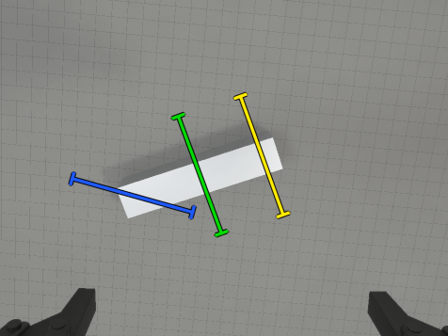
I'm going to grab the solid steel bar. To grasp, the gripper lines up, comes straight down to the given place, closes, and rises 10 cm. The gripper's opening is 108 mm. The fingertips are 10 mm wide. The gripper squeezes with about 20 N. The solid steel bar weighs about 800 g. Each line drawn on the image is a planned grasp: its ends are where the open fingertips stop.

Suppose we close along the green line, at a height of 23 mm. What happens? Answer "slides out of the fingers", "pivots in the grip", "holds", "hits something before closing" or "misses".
holds
